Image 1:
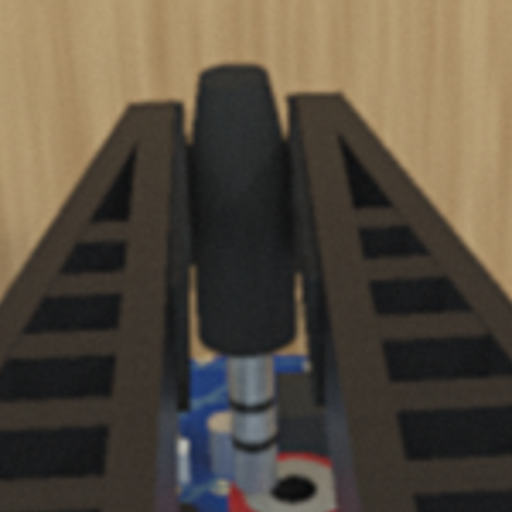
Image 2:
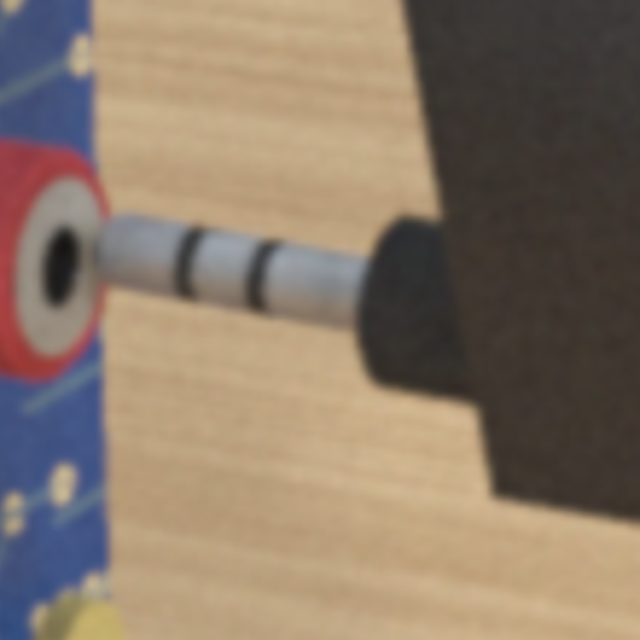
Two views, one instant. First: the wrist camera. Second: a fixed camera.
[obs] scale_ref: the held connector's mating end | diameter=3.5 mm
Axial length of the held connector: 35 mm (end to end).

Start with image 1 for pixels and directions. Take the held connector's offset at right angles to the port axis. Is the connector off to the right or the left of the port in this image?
The left

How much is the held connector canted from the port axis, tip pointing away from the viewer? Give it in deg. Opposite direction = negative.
-1

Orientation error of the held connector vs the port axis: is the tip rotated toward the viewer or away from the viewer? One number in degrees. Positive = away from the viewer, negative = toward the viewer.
-1

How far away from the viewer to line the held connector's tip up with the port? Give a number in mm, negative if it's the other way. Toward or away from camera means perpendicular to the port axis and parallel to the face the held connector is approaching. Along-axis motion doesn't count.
0.2

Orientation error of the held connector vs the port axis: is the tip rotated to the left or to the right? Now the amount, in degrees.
0°

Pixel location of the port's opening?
(293, 489)

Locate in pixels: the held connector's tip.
(256, 485)

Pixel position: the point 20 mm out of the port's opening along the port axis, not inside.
(283, 269)

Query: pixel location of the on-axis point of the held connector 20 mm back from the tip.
(243, 261)

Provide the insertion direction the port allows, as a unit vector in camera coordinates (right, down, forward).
[0.06, 0.91, 0.41]

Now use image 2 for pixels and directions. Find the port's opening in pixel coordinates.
(60, 266)

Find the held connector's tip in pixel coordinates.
(107, 247)

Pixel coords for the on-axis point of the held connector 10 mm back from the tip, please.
(311, 285)

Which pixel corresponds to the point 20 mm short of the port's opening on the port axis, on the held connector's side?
(478, 336)

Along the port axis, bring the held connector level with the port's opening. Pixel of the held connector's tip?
(92, 245)

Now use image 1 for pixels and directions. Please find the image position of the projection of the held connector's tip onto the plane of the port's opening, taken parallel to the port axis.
(256, 493)

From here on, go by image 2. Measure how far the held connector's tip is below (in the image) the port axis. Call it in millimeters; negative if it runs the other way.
-1.2

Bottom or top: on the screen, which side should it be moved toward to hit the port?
bottom
